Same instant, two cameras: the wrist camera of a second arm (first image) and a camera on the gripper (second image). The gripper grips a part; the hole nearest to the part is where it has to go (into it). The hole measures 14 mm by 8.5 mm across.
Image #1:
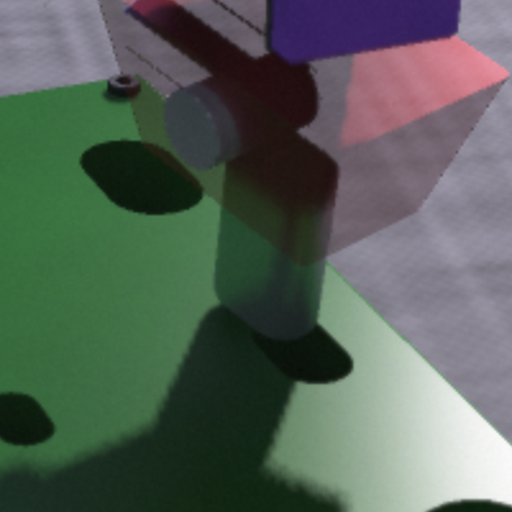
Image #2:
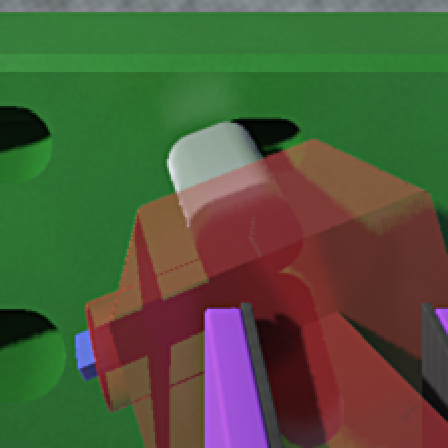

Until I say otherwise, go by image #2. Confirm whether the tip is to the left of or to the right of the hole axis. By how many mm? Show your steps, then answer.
Tip at (208, 151), hole at (260, 144)
Gap along the axis ≈ 1.1 mm
Pushed straight in, it lands at (208, 147)
Its miss has a component of 51.7 px to the left
Scale that way ≈ 6.45 px/mm
Offset = 51.7 / 6.45 = 8.0 mm
=> 8.0 mm left
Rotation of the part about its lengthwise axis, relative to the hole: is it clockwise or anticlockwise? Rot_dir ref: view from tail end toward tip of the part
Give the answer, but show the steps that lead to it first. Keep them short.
Across its tip, its midline runs from (170, 166) to (247, 137)
Matched to the hole, that would run from (168, 155) to (248, 148)
So it's rolled about 16° anticlockwise
=> Anticlockwise
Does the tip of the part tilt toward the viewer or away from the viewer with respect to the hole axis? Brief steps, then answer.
If it were straight, the part would be seen about 31° from end-on
It's seen about 34° from end-on
Its tail end leans 34 - 31 = 3° away from the viewer, so its tip points toward the viewer
=> Toward
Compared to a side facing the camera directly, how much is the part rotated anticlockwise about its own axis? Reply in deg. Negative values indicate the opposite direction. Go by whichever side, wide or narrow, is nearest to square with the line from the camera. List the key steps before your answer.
Across its tip, its midline runs from (170, 166) to (247, 137)
Square to the camera, that would run from (172, 172) to (245, 132)
So it's rolled about 8° clockwise
=> -8
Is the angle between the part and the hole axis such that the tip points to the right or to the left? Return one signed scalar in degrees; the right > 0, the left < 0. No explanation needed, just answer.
-8
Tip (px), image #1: (264, 305)
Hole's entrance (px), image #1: (302, 349)
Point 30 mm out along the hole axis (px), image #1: (317, 98)
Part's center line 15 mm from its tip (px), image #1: (278, 196)
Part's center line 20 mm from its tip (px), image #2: (252, 246)
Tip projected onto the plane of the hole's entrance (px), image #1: (264, 313)
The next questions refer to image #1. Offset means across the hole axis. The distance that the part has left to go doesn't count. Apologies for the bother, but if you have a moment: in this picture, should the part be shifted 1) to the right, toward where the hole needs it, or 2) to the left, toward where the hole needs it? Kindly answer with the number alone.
1
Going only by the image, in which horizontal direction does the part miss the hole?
Leftward
